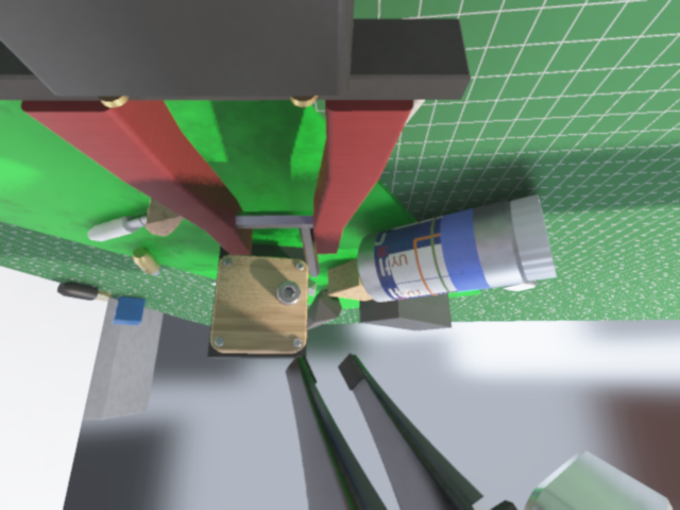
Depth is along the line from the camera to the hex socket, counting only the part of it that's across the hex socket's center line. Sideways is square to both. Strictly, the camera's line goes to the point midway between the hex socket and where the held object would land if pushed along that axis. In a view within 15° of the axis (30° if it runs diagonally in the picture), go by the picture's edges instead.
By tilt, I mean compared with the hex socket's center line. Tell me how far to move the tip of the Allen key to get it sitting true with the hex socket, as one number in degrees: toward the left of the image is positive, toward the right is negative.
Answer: 11°
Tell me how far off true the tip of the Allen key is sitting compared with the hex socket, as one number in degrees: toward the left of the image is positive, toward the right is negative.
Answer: -11°
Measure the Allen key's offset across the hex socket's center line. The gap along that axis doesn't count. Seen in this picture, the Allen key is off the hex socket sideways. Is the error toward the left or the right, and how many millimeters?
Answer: Toward the right, 9 mm
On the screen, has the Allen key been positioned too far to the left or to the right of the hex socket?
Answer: It has been positioned too far to the right.
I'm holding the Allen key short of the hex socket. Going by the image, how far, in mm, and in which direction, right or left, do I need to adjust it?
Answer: 9 mm, left
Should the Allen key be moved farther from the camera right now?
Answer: No
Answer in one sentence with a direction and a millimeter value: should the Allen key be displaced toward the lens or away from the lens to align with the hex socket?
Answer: It should be displaced 16 mm toward the lens.
